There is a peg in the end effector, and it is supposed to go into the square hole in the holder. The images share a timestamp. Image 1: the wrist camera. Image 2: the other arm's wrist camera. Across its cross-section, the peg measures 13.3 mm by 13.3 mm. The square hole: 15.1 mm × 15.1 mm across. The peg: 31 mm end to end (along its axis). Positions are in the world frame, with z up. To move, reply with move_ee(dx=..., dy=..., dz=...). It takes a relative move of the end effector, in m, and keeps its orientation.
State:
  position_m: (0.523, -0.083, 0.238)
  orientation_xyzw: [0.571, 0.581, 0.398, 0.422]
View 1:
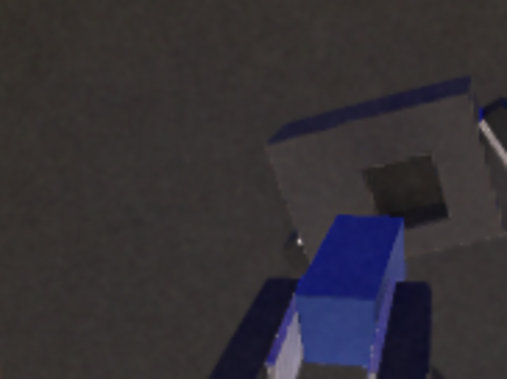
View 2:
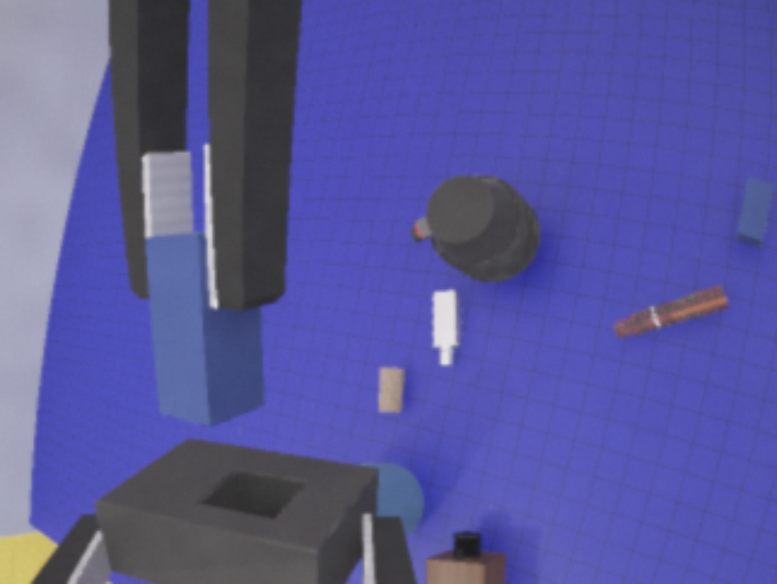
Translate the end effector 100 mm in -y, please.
move_ee(dx=0.000, dy=-0.100, dz=0.000)
